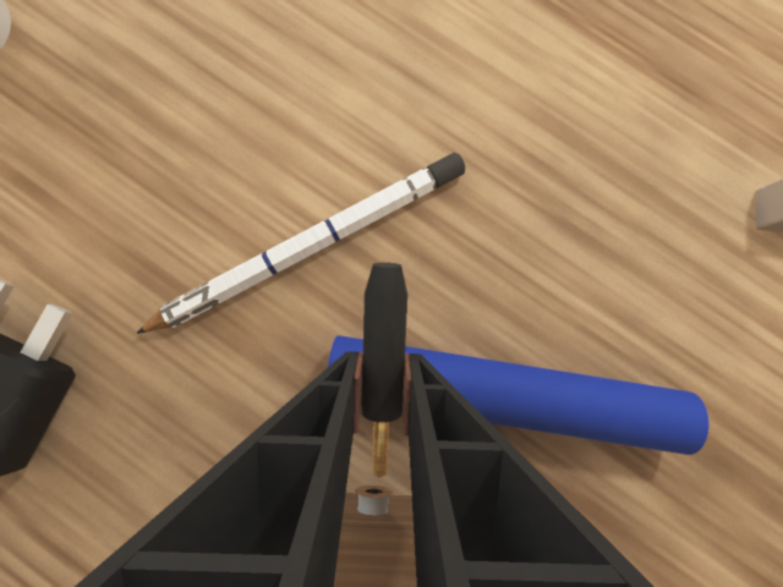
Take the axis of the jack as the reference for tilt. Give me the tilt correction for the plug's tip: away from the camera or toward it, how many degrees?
Toward the camera, 21°
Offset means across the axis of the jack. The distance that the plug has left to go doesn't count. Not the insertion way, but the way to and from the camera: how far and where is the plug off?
3.5 mm too far from the camera
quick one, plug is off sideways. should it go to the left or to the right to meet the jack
to the left
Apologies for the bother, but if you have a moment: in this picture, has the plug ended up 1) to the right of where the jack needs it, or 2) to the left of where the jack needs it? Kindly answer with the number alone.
1
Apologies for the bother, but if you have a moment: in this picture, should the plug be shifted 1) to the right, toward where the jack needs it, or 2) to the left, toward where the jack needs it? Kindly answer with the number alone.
2
